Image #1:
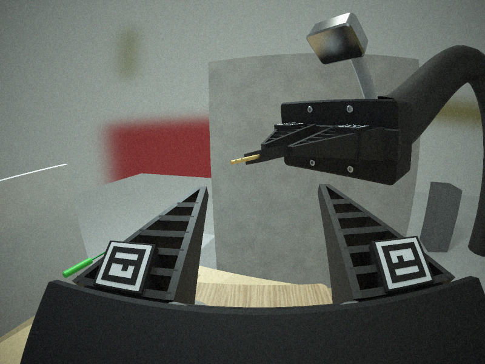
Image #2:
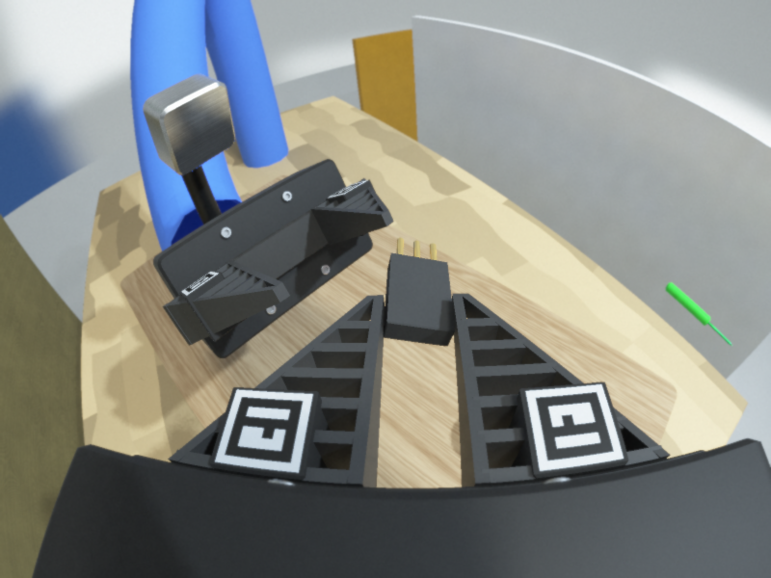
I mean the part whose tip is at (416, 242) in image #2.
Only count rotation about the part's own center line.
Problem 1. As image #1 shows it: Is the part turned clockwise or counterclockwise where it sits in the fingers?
Counterclockwise

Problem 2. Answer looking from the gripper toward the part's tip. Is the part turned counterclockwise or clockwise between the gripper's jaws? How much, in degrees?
Clockwise, 14°

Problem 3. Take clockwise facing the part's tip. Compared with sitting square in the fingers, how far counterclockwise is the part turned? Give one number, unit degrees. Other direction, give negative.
14
